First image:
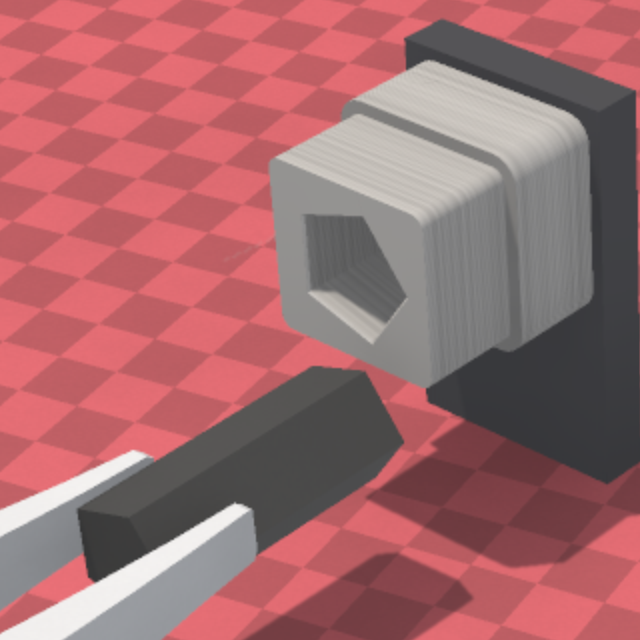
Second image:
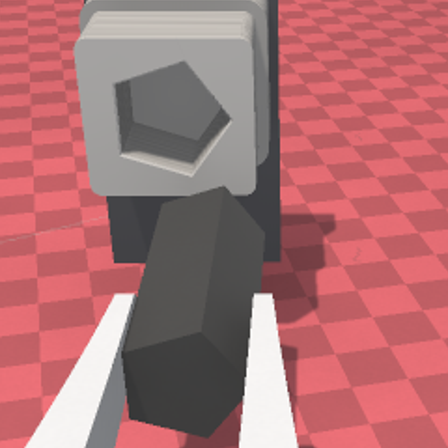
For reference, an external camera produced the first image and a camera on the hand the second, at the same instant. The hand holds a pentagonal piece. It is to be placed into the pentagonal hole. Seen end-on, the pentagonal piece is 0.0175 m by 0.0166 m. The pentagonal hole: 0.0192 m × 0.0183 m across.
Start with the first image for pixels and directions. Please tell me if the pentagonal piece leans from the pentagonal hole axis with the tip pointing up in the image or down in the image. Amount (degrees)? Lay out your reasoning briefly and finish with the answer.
Tip at (355, 417)
30 mm back along its center line: (189, 522)
If it were straight, that would be at (192, 520)
The difference has a component of 0.5 px down in the image
At about 7.82 px/mm, that's 0.5 / 7.82 = 0.1 mm
Its back end leans asin(0.1 / 30) = 0° that way
Answer: 0 degrees
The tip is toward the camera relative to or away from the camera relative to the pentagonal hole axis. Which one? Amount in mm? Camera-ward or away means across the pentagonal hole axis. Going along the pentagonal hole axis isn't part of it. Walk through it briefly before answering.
The first image: tip at (355, 417), pentagonal hole at (350, 273)
The second image: tip at (209, 233), pentagonal hole at (168, 120)
Let g be the gap along the axis, d the offset away from the first image's camera, and s the offset downward in the first image
s ≈ 16.9 mm
In the first image it looks 9.3 mm out along the axis: 0.8 g + 0.6 d - 0.02 s = 9.3
In the second image it looks 15.8 mm out along the axis: 0.37 g + 0.8 d + 0.47 s = 15.8
Solving: g = 7.2 mm, d = 6.5 mm
Answer: Away, 6.5 mm
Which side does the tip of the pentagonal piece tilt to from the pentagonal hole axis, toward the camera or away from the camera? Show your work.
If it were straight, the pentagonal piece would be seen about 55° from end-on
It's seen about 56° from end-on
Its back end leans 56 - 55 = 1° away from the camera, so its tip points toward the camera
Answer: Toward
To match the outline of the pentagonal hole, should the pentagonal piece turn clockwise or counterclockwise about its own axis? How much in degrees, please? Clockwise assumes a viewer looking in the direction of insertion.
0 degrees
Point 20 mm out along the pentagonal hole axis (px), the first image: (242, 336)
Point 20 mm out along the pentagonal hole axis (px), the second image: (154, 170)
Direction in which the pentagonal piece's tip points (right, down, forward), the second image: [-0.01, -0.54, 0.84]
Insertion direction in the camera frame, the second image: [-0.03, -0.52, 0.85]
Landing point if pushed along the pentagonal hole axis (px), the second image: (212, 213)
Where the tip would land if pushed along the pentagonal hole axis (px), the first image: (391, 394)
